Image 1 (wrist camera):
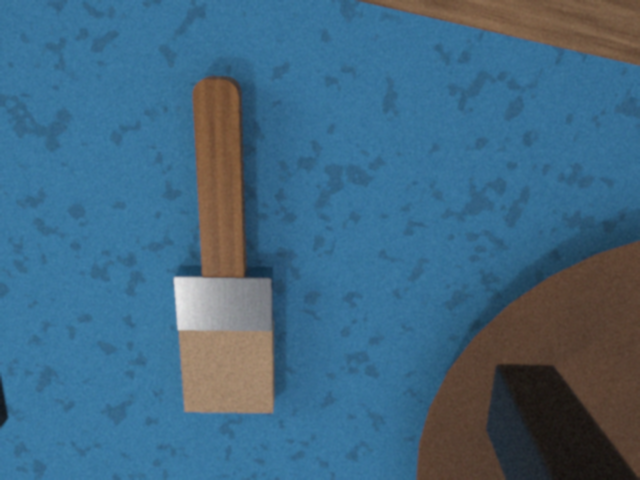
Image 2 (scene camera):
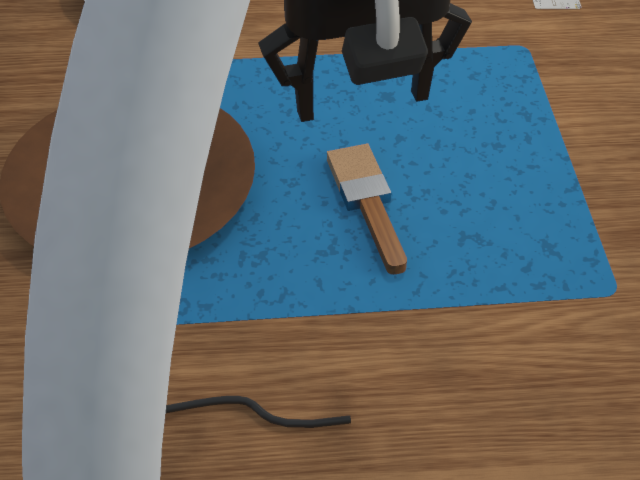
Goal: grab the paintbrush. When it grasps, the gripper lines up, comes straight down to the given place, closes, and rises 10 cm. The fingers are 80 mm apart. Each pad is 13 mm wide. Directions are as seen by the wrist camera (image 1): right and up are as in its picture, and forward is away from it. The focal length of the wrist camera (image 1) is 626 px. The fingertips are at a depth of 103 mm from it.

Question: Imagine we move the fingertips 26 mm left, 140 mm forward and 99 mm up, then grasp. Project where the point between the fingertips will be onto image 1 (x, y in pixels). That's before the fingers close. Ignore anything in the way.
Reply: (222, 48)

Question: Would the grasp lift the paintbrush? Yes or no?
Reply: No

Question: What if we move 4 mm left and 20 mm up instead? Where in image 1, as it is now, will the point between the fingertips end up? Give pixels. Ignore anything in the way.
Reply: (221, 272)

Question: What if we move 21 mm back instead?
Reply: (229, 431)

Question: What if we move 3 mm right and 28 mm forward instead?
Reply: (278, 360)
